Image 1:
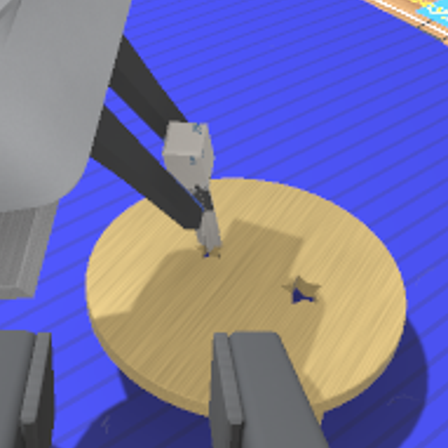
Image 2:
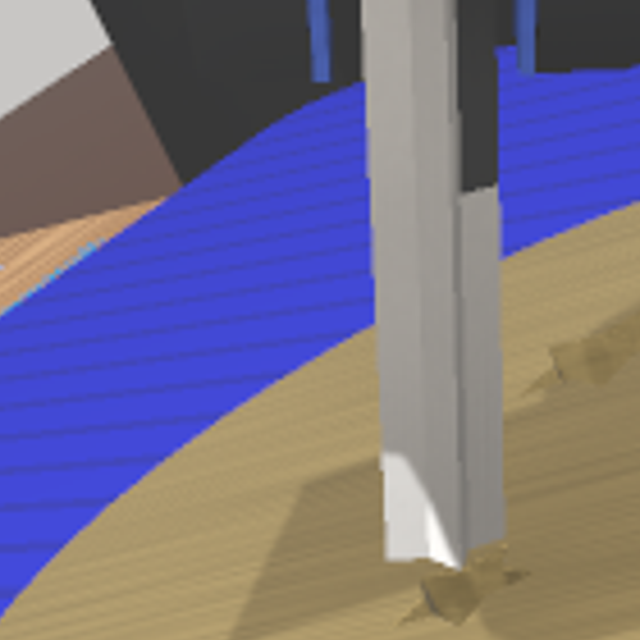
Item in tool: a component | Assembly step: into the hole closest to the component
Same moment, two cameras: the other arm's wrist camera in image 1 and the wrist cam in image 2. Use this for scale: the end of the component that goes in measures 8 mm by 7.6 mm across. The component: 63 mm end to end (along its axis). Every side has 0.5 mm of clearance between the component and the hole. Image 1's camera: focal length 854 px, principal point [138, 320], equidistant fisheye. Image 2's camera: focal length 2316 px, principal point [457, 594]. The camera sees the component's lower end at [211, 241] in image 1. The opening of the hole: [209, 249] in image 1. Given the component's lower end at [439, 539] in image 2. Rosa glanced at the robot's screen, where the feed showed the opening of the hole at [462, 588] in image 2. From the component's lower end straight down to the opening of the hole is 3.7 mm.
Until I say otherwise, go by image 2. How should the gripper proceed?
Swing the component's upper end 21° left and 11° farther from the camera, pivoting on its lower end. Twist it 20° clockwise, as seen from its upper end. Then push it straight in.
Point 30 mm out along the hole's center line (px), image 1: [215, 179]
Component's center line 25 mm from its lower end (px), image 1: [201, 204]
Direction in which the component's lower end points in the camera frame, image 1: [0.19, 0.37, 0.91]
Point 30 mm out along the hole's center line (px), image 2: [262, 177]
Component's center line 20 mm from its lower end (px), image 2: [430, 253]
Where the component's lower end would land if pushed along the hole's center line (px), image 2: [462, 587]
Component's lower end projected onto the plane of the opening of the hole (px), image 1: [210, 249]
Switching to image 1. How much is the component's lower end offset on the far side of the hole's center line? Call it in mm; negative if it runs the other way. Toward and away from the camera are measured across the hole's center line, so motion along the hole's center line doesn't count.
-0.1
